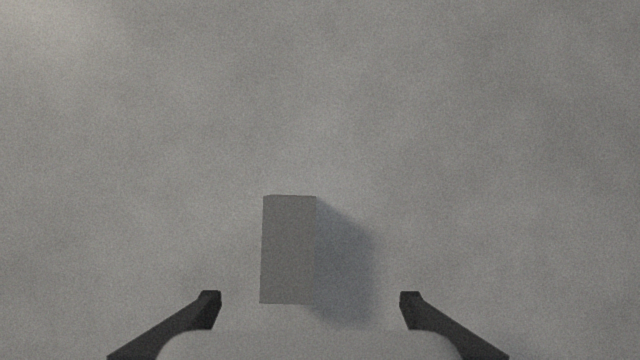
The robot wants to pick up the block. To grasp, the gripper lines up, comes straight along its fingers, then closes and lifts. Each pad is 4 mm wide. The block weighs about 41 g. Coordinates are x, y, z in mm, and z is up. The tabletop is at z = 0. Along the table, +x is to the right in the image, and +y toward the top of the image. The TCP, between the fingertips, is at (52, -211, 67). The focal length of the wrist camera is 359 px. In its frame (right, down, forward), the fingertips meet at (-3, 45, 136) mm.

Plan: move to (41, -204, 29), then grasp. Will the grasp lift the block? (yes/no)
yes

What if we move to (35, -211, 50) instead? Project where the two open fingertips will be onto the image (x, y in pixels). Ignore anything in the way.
(191, 286) and (350, 287)

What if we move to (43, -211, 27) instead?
(224, 273) and (361, 274)

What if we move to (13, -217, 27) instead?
(162, 287) and (300, 287)

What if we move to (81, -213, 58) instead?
(299, 297) and (465, 297)
